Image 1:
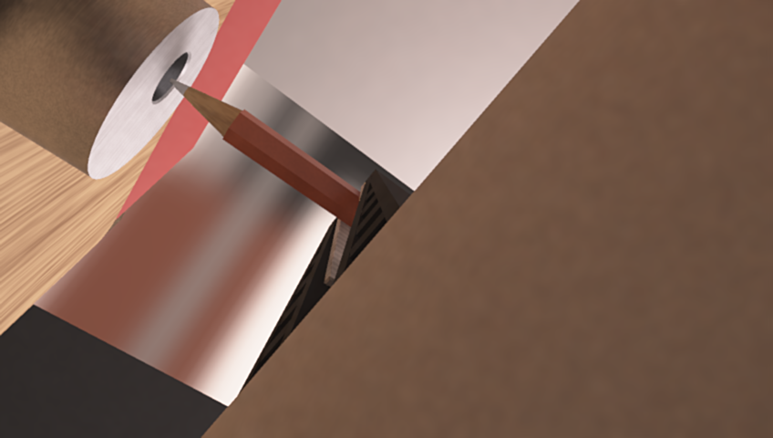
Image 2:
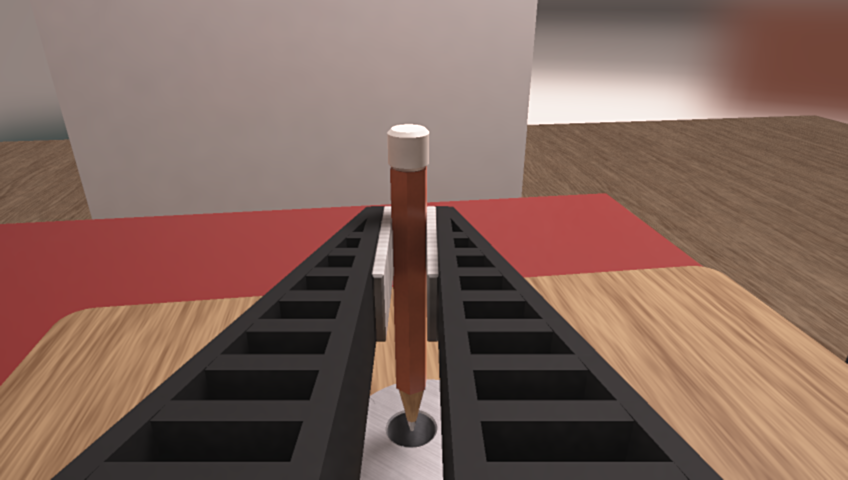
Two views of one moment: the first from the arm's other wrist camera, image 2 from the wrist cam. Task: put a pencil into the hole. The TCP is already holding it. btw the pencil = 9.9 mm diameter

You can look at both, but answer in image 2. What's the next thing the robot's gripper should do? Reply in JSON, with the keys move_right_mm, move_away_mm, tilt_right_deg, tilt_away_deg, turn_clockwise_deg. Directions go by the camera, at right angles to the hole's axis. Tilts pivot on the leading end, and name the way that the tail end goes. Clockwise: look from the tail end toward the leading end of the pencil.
{"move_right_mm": -0.2, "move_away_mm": 1.1, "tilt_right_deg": 0, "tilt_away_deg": 0, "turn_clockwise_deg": 0}
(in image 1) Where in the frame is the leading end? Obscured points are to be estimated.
[170, 80]
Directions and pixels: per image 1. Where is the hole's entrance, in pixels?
[172, 78]
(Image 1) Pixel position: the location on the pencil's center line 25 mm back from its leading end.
[256, 140]
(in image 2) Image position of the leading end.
[412, 429]
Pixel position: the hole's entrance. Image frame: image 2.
[411, 427]
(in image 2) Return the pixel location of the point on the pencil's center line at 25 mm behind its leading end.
[411, 364]
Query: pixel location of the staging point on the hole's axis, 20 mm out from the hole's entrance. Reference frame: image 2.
[410, 376]
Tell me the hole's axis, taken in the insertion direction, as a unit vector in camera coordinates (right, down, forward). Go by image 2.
[0.00, 0.91, 0.42]
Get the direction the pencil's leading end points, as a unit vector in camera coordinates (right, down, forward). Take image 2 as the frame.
[0.00, 0.91, 0.42]
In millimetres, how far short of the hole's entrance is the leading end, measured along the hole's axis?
0 mm
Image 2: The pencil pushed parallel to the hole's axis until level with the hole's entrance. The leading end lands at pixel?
[412, 430]
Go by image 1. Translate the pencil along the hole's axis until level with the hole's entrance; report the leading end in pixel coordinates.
[169, 79]
